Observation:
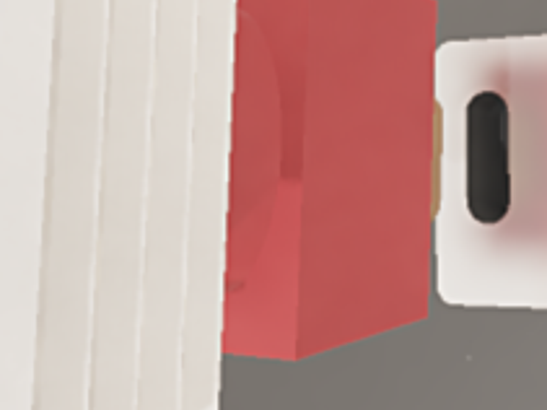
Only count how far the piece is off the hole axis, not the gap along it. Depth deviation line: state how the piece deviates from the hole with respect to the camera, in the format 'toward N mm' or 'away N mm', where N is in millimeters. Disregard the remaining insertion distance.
away 6.0 mm
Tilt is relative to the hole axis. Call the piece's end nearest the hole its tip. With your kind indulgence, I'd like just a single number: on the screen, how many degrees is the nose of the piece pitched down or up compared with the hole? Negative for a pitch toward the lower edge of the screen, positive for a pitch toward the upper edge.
-2°
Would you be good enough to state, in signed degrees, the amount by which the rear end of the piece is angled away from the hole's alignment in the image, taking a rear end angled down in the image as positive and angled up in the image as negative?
-2°
